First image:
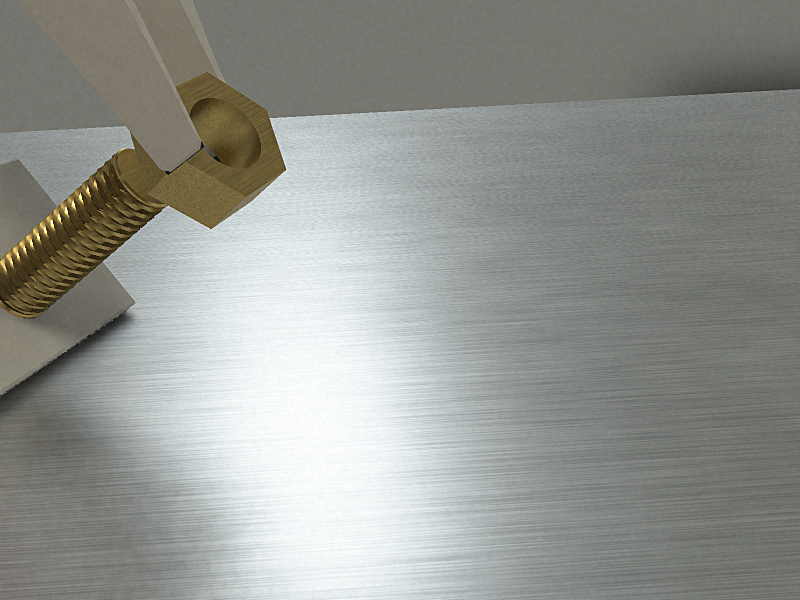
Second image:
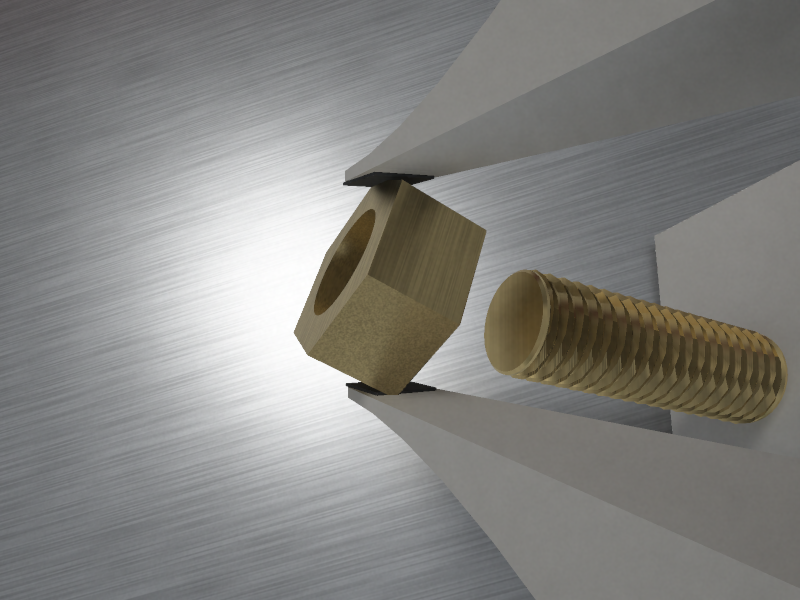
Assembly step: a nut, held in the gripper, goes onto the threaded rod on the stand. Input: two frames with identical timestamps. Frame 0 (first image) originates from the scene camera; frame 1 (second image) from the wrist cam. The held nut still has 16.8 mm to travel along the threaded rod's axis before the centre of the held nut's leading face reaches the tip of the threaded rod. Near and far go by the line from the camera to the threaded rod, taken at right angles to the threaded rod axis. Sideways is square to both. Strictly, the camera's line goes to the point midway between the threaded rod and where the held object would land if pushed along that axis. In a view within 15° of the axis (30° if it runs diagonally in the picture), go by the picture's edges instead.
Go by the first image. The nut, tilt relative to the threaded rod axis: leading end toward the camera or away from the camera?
Away
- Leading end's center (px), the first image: (192, 167)
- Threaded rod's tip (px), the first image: (145, 176)
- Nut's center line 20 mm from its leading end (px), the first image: (225, 133)
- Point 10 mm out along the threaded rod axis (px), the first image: (165, 158)
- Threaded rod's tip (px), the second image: (511, 321)
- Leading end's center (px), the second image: (425, 306)
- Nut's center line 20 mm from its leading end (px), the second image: (345, 262)
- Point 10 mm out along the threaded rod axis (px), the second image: (471, 311)
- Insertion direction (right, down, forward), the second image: [0.90, 0.21, 0.39]
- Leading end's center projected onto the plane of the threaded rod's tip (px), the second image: (491, 321)
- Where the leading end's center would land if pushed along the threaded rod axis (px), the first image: (157, 197)
